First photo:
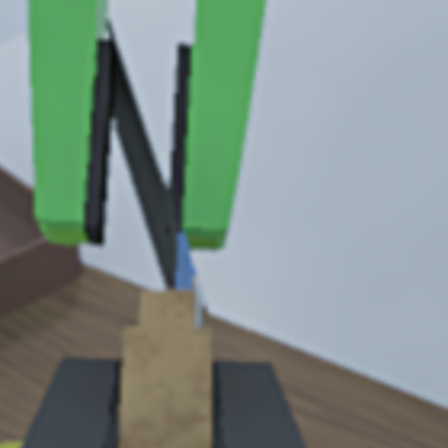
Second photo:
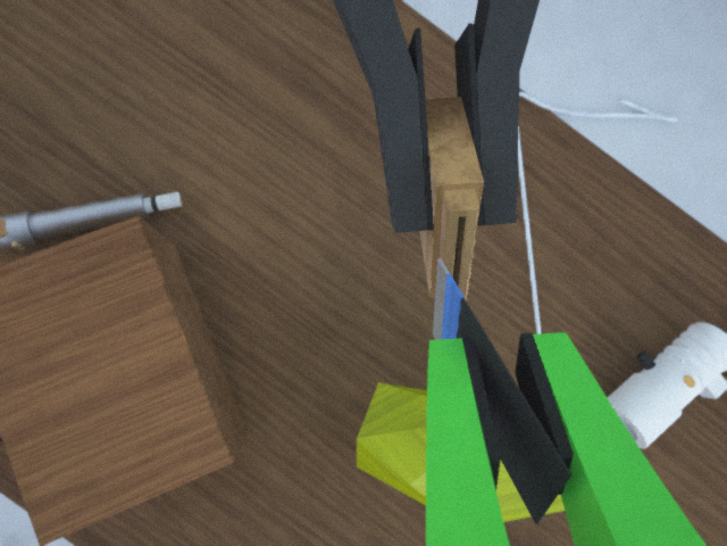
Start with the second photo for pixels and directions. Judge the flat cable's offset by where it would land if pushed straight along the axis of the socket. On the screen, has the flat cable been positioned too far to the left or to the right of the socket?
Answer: It has been positioned too far to the left.
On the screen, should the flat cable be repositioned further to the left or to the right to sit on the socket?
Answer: It should be repositioned further to the right.
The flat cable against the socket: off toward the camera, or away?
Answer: away
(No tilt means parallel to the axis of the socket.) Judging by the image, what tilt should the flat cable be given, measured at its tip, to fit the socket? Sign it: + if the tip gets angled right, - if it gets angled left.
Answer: 17.3°
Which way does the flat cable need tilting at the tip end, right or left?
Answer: Right
